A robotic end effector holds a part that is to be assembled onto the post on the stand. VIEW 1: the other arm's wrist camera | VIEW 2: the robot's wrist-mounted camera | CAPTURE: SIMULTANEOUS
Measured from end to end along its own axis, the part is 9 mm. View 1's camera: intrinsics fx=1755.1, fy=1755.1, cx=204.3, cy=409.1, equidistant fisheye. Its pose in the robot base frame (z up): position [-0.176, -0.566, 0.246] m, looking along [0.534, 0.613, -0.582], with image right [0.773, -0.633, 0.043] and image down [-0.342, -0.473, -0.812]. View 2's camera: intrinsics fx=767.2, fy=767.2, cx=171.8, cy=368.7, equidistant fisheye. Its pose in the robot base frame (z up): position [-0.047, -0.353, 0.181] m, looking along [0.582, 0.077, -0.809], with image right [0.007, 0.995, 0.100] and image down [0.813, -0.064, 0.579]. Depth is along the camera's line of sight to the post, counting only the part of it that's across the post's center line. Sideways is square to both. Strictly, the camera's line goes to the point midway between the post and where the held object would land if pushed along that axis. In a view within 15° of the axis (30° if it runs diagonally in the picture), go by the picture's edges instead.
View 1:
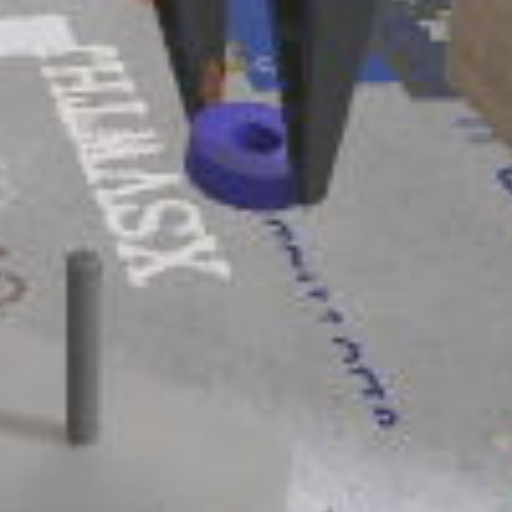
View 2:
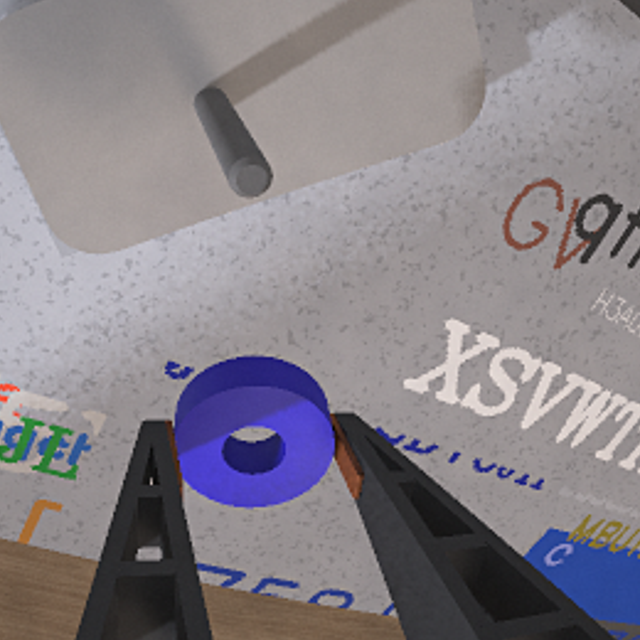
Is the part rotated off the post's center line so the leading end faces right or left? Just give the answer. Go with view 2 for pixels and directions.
Right

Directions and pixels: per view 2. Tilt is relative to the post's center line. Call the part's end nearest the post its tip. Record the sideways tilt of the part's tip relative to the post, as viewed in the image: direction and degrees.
Right, 8°

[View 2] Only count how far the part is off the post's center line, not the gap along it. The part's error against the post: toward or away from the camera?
Away
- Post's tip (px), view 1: (83, 255)
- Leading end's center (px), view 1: (250, 173)
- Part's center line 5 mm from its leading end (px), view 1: (253, 153)
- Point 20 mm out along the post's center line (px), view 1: (84, 163)
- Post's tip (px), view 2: (251, 179)
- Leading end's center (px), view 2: (252, 418)
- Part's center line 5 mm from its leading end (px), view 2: (253, 436)
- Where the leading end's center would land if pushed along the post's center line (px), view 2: (248, 403)
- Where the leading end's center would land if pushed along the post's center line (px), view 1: (249, 191)

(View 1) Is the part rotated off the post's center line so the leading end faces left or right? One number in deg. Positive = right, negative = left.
-5

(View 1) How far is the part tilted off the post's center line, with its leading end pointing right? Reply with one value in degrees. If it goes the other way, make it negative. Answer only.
-5
